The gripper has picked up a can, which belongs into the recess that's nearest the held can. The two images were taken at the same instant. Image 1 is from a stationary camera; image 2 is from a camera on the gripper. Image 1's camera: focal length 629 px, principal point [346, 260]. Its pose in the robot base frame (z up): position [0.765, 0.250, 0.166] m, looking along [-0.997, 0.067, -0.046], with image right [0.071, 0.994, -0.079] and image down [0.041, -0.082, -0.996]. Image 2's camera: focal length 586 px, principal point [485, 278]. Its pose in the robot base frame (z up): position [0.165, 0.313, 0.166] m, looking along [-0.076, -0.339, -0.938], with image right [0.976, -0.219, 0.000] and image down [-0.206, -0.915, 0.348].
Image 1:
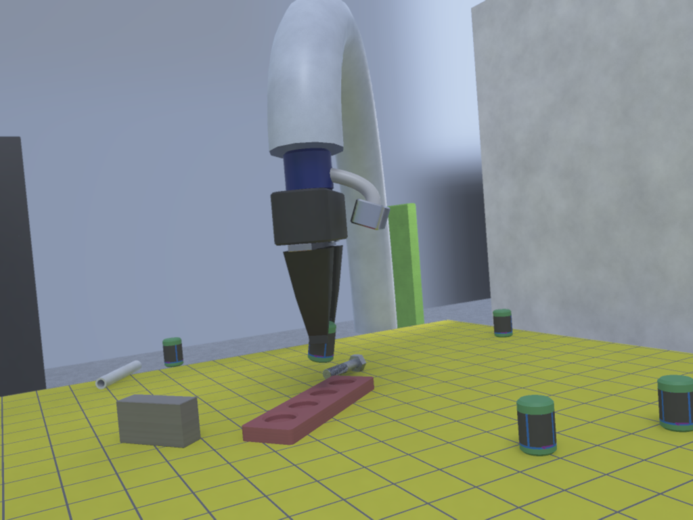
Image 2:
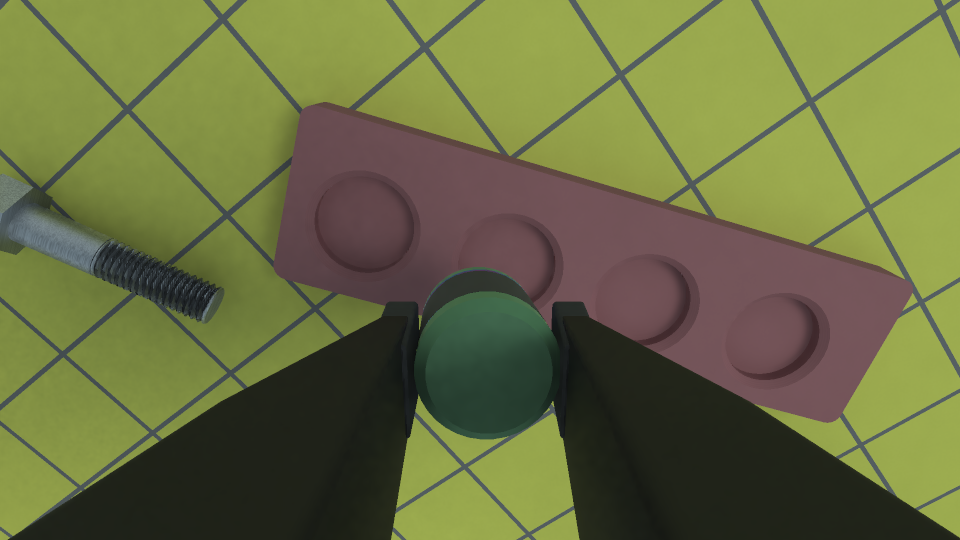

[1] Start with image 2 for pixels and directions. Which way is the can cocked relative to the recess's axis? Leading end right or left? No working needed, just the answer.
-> Left
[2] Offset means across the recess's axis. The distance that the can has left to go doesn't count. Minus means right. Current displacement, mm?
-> 8 mm
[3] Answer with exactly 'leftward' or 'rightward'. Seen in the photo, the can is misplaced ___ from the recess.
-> leftward
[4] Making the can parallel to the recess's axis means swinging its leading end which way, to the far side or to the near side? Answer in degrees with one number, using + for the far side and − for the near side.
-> -10.2
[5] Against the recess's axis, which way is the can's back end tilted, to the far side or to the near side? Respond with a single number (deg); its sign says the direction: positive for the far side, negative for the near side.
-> -10.2
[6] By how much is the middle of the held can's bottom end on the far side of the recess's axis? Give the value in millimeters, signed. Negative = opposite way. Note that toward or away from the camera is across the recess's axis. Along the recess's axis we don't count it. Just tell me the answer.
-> 2
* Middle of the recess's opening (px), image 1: [323, 391]
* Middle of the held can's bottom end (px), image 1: [320, 359]
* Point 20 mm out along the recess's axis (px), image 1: [321, 371]
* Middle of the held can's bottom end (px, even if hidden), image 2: [477, 320]
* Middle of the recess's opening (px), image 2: [507, 268]
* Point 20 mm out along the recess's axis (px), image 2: [510, 295]
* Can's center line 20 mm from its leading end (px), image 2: [483, 344]
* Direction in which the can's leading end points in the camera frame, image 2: [-0.07, -0.17, 0.98]
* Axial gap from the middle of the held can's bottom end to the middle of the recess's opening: 30 mm
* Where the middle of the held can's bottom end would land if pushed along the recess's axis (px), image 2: [478, 275]
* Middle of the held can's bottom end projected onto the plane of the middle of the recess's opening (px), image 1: [322, 389]
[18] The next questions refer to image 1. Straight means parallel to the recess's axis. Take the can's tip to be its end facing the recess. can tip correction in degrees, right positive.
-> 9.3
